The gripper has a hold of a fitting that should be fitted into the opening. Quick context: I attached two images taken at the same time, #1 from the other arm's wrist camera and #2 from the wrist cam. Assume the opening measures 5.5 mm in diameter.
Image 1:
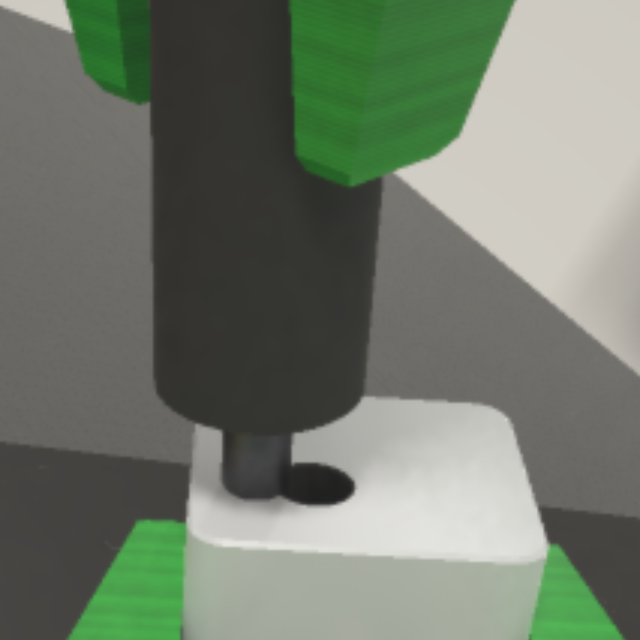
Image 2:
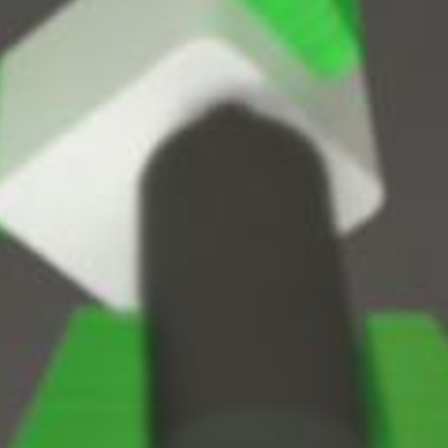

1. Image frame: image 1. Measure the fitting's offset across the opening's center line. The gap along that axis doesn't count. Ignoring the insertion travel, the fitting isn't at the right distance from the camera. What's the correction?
Move it farther from the camera.
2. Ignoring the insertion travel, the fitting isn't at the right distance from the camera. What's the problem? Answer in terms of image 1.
It's too close to the camera.
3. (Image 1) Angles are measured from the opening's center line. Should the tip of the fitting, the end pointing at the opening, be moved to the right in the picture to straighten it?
No
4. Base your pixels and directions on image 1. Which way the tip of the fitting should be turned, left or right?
It should be turned to the left.
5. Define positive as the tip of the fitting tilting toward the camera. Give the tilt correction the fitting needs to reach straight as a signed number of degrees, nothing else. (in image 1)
2
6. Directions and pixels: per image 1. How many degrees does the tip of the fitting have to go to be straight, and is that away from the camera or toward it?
2°, toward the camera
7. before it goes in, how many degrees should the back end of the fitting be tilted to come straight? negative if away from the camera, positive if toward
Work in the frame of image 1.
-2°
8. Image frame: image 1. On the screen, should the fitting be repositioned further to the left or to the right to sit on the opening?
It should be repositioned further to the right.
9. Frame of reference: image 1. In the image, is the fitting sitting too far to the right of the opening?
No
